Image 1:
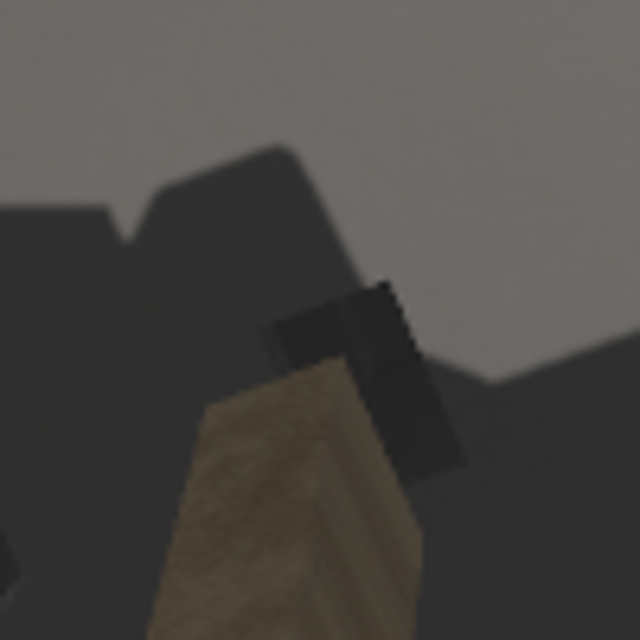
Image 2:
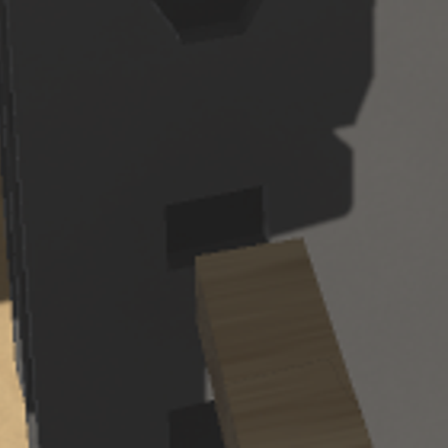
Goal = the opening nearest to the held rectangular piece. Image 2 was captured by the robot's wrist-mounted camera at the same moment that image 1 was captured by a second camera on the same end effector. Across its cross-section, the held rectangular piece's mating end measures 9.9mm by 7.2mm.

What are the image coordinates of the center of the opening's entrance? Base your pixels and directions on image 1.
[362, 396]
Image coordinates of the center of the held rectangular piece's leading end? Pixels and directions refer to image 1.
[315, 470]
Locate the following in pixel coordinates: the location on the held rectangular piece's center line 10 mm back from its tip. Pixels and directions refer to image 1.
[294, 584]
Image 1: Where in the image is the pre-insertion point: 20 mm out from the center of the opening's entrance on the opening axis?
[306, 595]
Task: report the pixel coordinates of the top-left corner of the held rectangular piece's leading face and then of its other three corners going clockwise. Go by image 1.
[207, 404], [342, 352], [424, 536], [289, 587]
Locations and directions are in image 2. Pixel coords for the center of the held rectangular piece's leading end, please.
[249, 277]
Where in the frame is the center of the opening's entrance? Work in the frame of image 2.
[218, 227]
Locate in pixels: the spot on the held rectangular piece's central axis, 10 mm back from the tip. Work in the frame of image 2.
[270, 354]
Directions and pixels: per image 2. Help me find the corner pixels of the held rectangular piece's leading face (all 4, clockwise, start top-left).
[194, 254], [302, 235], [302, 299], [196, 319]
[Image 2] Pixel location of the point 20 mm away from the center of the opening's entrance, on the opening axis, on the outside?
[271, 368]
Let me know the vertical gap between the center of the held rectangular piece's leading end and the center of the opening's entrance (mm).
9 mm
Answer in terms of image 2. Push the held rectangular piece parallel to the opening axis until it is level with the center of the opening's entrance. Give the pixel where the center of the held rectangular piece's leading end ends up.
[226, 218]
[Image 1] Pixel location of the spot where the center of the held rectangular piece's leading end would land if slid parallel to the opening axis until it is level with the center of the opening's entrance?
[340, 387]
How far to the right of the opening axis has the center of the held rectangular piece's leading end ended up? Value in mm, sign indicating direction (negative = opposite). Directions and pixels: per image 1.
-1
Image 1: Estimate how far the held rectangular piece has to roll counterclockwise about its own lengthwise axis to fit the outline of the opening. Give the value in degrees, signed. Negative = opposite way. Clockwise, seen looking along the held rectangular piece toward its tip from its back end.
0
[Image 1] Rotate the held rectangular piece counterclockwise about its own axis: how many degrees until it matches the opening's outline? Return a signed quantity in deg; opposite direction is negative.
0
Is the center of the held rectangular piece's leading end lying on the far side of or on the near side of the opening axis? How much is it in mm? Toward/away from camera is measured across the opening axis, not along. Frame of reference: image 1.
0 mm
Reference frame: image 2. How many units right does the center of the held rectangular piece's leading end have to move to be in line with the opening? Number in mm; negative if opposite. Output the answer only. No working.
-1
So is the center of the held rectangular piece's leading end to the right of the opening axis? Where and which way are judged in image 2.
yes
